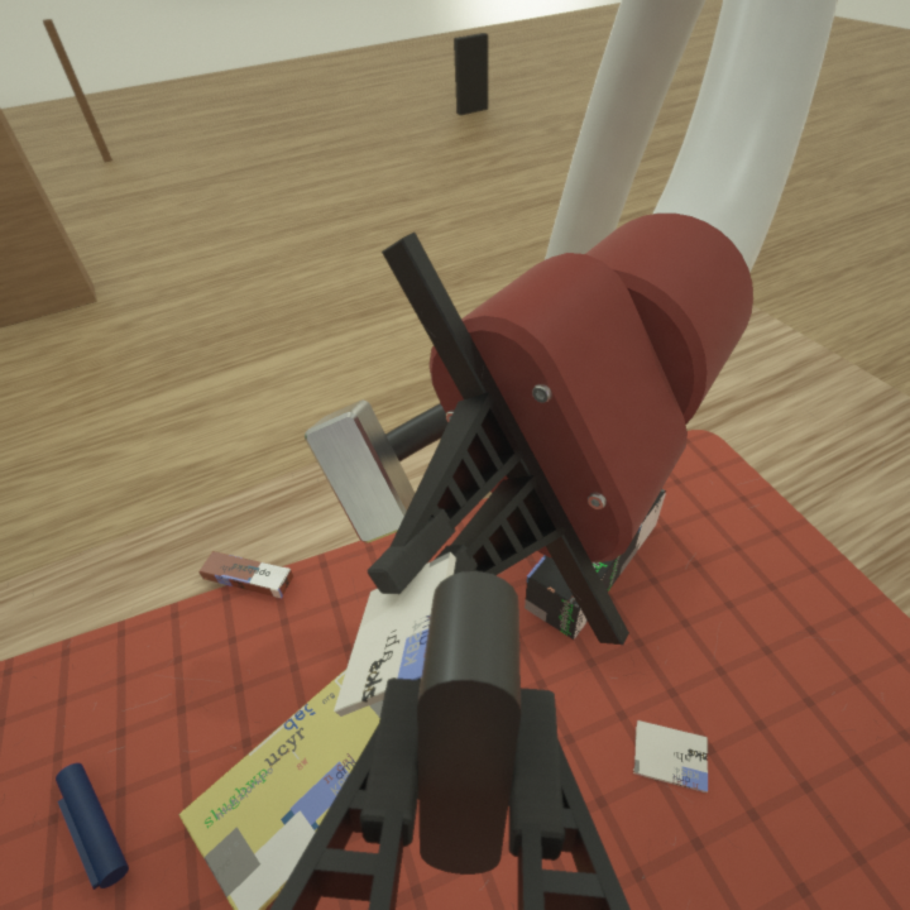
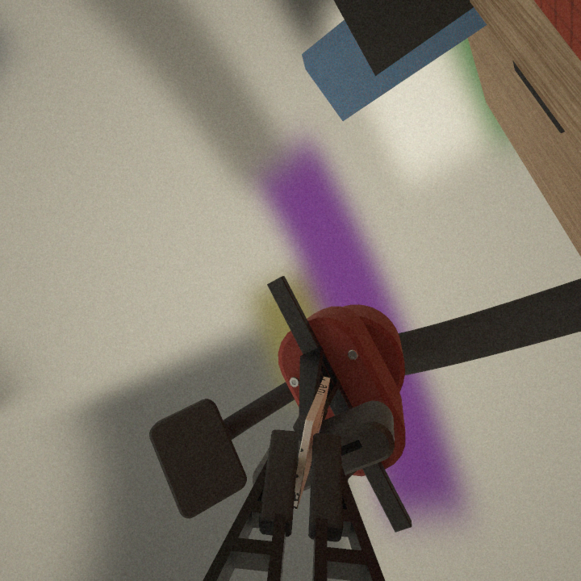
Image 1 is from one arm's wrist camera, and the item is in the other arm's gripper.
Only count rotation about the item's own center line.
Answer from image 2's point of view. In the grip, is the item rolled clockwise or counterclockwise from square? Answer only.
Clockwise

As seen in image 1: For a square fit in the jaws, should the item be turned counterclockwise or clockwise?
Clockwise

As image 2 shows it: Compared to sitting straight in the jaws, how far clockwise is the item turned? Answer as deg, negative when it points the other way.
+6.8

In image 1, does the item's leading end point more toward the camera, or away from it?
Toward
